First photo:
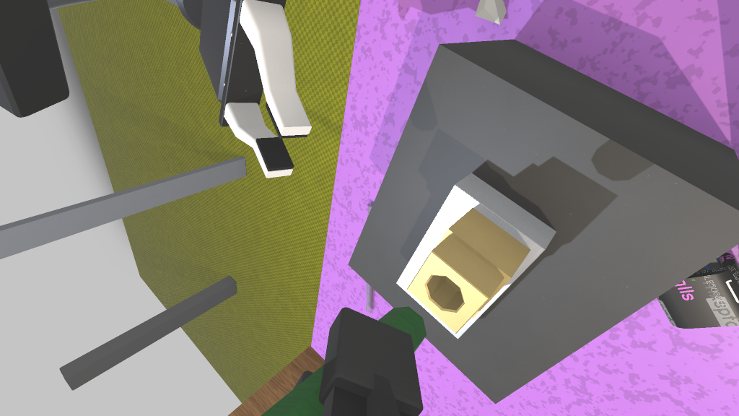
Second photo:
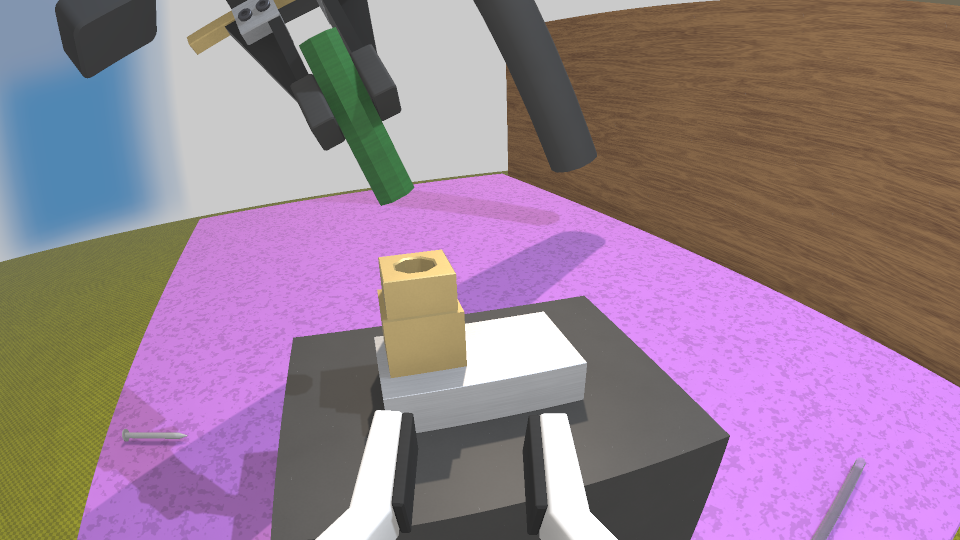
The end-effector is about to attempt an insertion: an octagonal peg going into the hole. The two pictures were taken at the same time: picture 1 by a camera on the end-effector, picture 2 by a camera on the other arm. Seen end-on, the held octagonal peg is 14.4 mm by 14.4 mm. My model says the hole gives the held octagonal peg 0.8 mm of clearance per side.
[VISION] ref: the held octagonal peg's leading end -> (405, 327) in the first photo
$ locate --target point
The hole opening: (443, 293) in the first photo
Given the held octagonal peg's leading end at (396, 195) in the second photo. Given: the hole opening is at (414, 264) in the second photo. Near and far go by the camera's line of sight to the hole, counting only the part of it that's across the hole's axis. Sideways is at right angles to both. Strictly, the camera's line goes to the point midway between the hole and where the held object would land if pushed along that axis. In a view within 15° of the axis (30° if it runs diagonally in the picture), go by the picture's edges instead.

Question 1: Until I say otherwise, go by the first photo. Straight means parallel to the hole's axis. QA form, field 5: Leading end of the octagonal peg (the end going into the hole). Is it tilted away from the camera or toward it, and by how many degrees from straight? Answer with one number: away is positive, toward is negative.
21.9°
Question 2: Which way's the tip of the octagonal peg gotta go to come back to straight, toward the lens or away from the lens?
Toward
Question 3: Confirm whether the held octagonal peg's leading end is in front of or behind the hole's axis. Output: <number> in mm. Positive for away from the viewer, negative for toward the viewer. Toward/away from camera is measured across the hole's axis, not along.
-4.9
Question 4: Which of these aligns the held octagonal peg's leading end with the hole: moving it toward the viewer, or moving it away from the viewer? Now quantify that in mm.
Away, 4.9 mm
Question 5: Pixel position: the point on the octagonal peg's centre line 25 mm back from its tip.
(373, 360)
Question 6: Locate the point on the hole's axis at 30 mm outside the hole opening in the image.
(403, 338)
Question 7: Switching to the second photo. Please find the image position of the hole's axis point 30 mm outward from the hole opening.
(408, 191)
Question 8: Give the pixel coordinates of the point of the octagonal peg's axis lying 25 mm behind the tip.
(366, 137)
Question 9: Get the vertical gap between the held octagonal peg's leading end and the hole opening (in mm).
29.6 mm
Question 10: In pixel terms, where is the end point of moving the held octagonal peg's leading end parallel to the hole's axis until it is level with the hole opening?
(403, 267)
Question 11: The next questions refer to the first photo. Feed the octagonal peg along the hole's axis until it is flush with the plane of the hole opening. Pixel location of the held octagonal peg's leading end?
(445, 284)
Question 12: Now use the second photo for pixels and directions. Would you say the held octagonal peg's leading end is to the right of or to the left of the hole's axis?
Left
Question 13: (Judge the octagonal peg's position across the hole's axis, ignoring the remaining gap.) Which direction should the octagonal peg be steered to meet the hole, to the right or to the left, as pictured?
It should be steered to the right.
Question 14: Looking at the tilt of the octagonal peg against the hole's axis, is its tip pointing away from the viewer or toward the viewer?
Away
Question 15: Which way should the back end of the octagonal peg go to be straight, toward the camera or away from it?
Away from the camera, by 1.5°.
